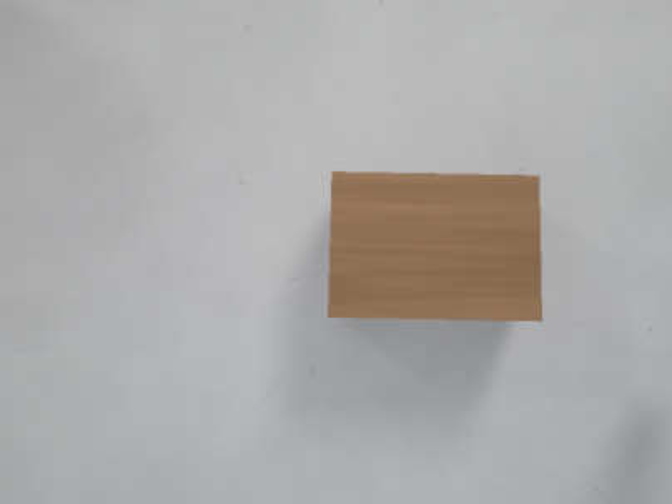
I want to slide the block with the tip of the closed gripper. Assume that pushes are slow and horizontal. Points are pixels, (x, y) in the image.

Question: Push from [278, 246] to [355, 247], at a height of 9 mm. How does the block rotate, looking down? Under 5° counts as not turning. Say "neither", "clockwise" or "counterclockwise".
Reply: neither
